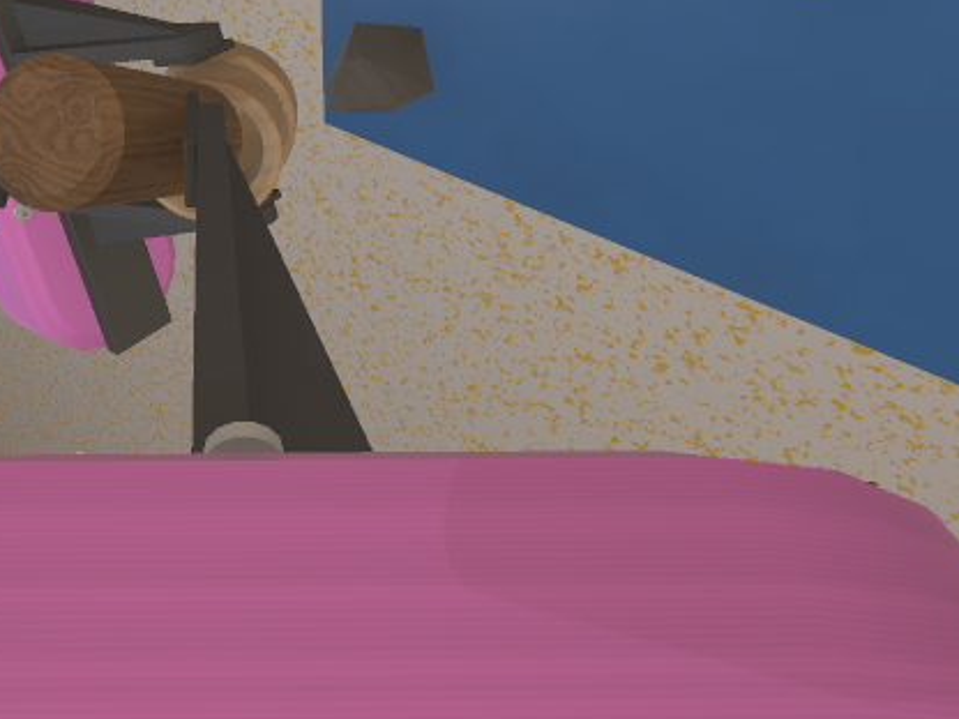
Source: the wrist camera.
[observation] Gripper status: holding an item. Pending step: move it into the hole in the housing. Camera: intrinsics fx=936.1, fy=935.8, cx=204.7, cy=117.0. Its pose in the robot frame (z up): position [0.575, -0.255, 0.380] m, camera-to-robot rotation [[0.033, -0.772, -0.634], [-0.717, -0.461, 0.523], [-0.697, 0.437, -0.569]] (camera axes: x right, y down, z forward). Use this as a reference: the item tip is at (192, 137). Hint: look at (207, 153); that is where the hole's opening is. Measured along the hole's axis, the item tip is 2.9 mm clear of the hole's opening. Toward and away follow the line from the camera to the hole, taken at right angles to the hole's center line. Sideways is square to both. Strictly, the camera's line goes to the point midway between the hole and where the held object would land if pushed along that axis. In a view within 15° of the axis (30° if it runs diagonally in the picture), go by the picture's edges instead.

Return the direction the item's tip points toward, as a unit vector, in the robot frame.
[-0.62, 0.25, -0.75]
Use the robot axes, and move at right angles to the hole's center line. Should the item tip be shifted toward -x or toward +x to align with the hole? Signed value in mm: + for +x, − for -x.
-3.3
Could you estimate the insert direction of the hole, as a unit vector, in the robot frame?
[-0.38, 0.53, -0.76]
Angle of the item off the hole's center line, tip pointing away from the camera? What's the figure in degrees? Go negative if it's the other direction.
12
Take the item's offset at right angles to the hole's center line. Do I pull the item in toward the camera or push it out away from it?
Push it out away from the camera, 2.6 mm.
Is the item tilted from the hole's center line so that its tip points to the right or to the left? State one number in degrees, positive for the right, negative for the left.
17
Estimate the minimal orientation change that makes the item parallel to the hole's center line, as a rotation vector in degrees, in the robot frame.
[12, -11, -13]
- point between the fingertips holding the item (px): (102, 123)
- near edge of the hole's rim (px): (230, 106)
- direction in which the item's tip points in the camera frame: [0.32, 0.03, 0.95]
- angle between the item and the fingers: 35°
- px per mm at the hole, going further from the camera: 5.3
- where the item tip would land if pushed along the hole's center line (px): (194, 133)
